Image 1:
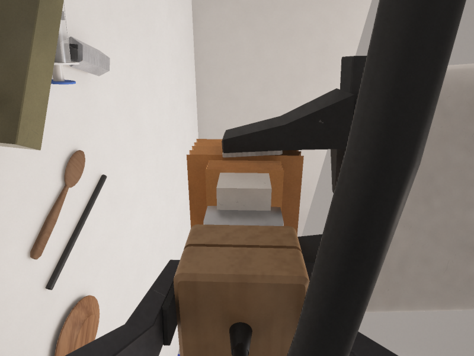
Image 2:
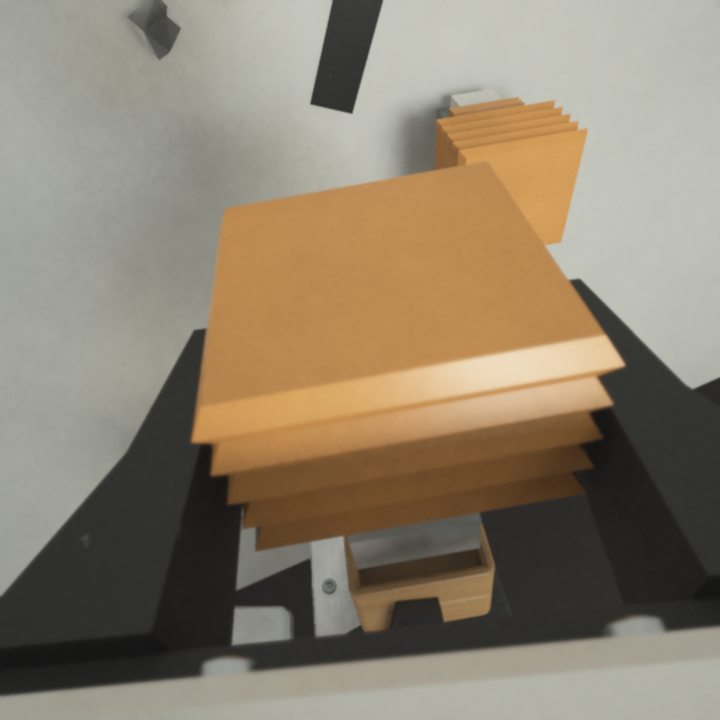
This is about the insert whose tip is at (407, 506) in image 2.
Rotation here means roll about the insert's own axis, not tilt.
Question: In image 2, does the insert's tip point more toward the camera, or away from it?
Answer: Away

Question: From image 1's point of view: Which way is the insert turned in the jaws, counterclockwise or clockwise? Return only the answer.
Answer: Clockwise

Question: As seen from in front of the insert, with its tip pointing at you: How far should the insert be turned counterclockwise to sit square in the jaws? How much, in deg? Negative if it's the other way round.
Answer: 4

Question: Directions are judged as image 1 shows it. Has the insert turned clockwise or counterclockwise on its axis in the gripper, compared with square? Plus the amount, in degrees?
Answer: 4° clockwise
